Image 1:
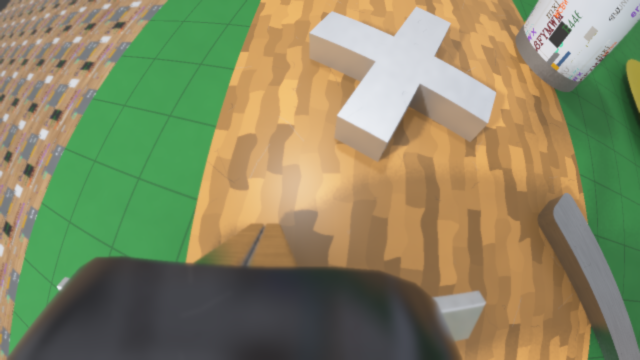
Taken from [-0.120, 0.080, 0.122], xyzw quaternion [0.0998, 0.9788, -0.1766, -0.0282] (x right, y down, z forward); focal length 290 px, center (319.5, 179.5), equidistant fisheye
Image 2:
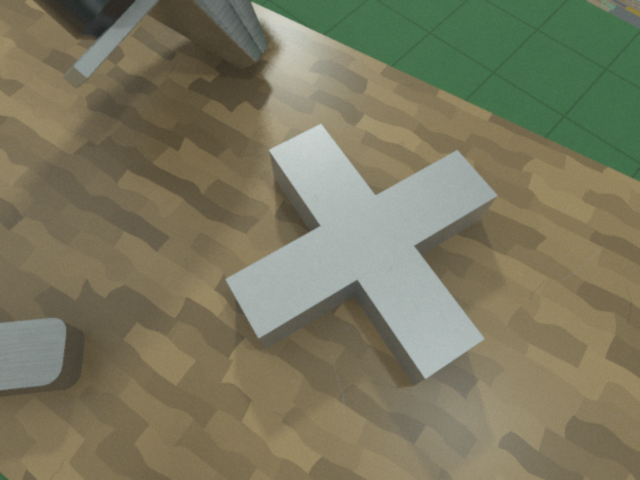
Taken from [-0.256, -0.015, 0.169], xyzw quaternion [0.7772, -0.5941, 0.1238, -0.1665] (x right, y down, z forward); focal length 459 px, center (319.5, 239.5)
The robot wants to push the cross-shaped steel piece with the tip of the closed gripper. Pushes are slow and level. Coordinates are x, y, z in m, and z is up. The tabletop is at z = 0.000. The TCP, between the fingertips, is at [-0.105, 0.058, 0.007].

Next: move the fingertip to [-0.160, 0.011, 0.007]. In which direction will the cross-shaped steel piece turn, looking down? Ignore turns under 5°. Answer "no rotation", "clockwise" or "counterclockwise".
no rotation
